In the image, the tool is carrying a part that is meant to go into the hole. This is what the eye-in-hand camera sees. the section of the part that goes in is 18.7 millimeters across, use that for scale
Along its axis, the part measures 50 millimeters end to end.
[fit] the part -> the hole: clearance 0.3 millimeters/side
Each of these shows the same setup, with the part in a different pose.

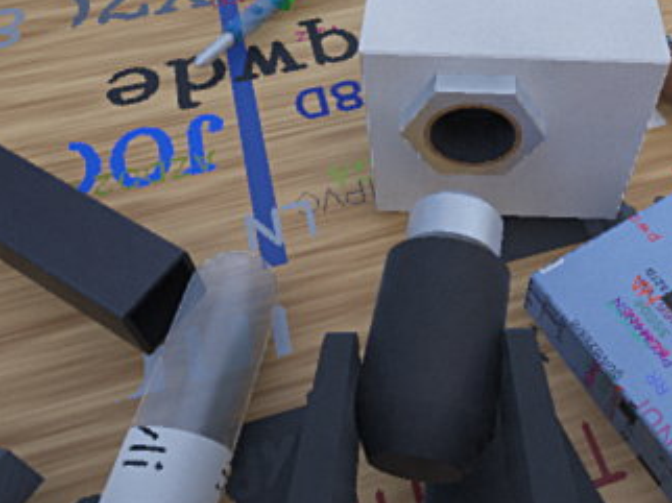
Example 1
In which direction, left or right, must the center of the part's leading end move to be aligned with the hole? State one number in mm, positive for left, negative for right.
-2.7
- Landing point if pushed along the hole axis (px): (460, 135)

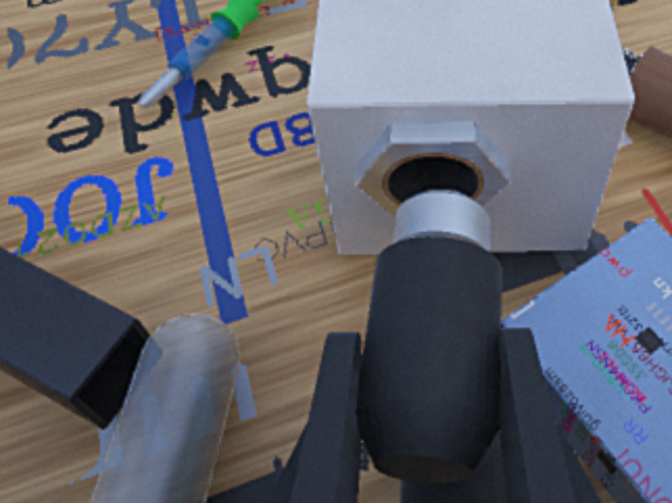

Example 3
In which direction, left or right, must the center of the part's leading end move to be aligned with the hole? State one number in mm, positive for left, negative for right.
2.0
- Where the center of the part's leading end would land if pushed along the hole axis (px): (442, 180)

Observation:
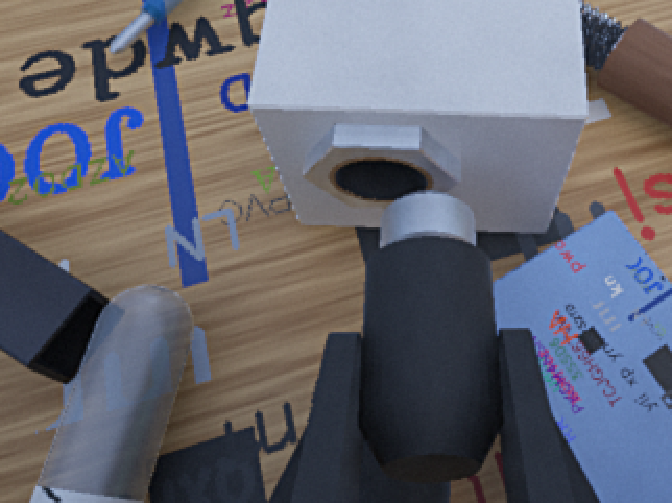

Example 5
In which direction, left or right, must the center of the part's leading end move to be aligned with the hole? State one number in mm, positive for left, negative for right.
9.8
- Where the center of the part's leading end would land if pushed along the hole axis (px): (428, 183)

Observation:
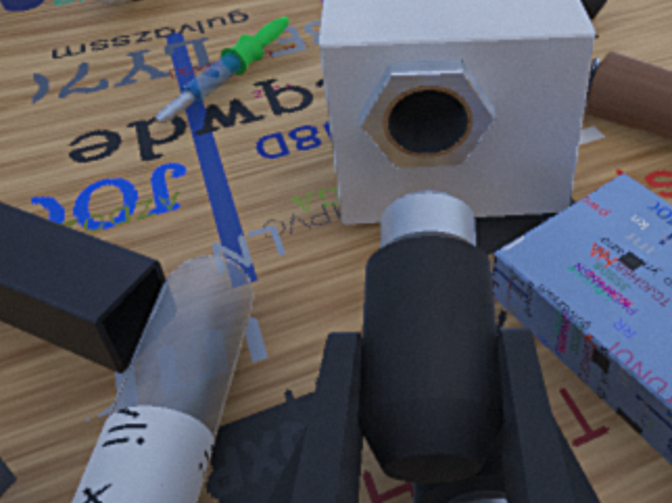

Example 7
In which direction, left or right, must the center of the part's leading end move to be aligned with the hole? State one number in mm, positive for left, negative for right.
-1.8
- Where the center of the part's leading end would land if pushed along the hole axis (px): (420, 117)

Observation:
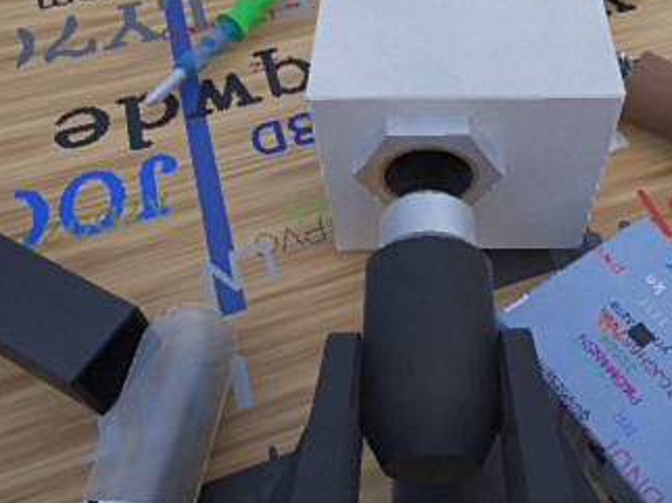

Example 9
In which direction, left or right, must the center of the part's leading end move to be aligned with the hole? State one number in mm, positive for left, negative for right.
-0.2
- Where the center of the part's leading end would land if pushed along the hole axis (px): (427, 170)

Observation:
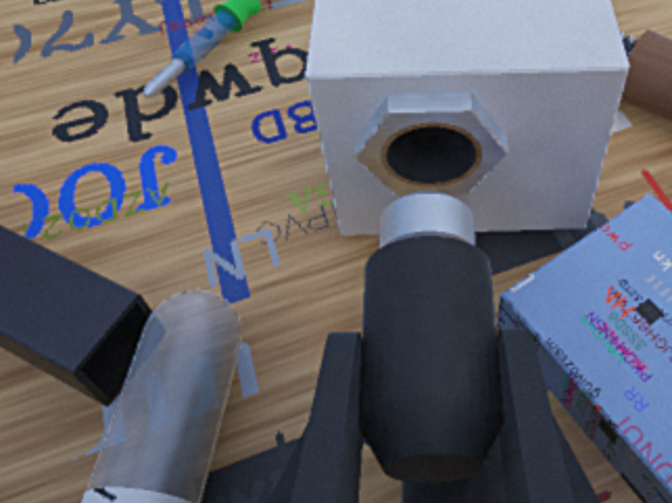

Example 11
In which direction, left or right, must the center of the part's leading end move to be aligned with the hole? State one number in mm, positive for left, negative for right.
-1.3
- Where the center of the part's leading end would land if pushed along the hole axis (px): (425, 162)

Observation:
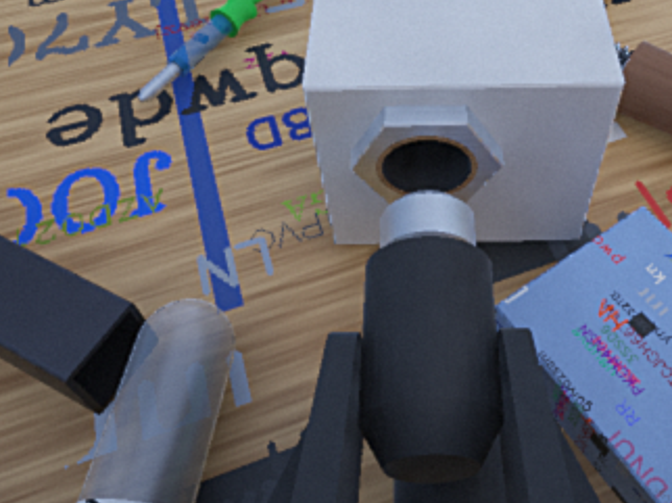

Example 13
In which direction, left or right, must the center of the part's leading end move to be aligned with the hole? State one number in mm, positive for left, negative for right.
0.0
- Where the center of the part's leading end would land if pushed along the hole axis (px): (426, 168)

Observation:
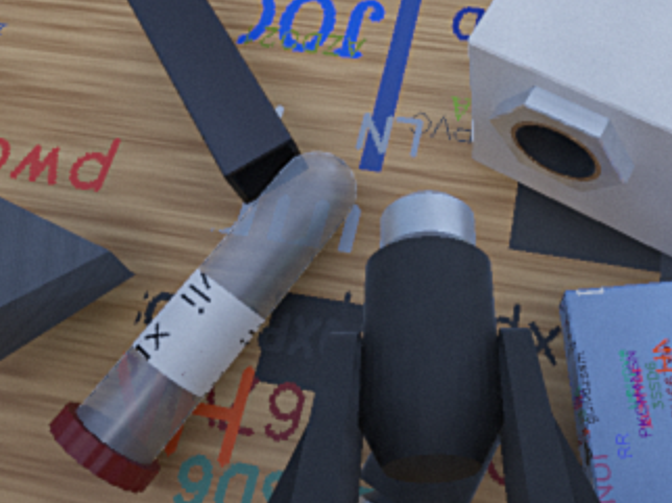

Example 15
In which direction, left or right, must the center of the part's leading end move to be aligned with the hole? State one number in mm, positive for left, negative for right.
-17.0
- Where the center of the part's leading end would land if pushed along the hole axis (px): (488, 108)
